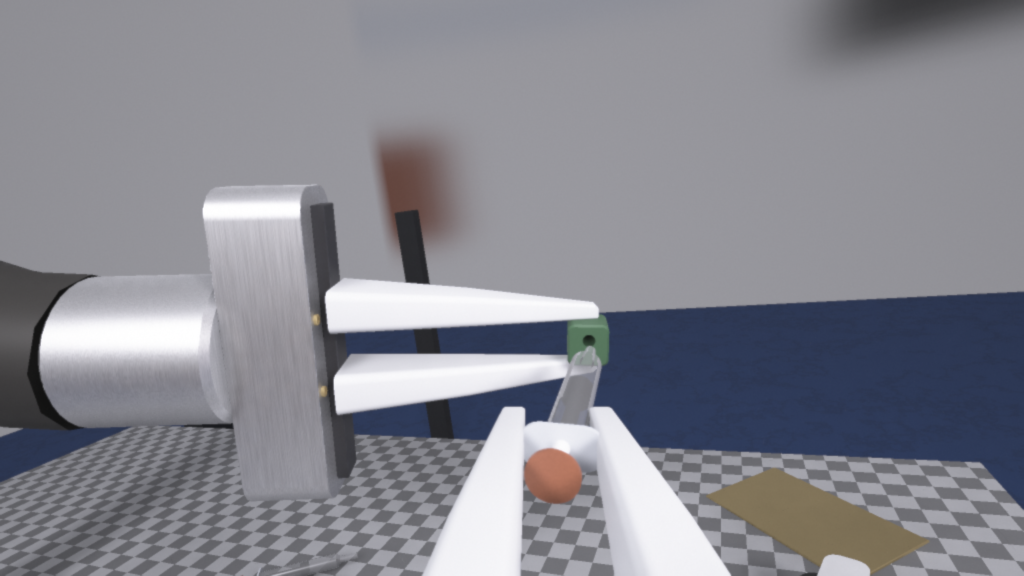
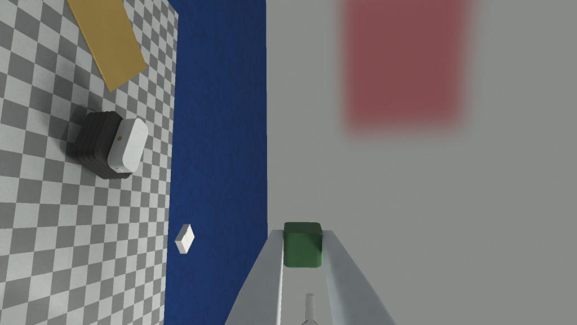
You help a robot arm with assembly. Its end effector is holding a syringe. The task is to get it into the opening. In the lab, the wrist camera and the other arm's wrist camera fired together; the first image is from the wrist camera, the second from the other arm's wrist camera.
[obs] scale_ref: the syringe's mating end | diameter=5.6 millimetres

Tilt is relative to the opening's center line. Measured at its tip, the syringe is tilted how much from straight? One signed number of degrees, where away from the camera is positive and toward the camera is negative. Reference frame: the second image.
+7.9°

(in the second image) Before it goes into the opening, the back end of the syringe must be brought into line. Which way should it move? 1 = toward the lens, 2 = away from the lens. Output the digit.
2

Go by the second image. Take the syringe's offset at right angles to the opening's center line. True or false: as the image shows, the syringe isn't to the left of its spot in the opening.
True

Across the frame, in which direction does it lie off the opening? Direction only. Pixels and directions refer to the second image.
right

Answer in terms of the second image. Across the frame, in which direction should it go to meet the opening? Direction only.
left
